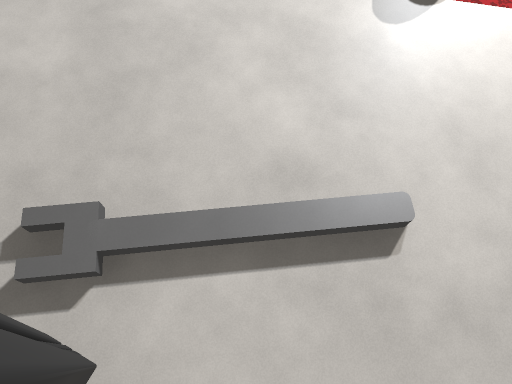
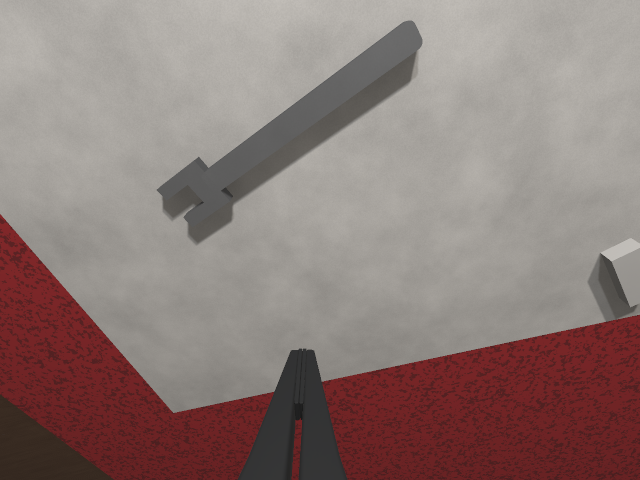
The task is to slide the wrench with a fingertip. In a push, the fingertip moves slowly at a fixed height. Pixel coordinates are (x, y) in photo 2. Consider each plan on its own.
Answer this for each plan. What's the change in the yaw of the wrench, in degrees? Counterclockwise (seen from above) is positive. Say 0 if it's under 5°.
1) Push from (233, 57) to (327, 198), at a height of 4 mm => -39
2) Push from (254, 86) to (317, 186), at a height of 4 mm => -35
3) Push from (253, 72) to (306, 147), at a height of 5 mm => -21
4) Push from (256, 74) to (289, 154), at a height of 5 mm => -19
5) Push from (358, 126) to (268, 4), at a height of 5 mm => 38
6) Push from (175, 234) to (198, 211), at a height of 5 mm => 0
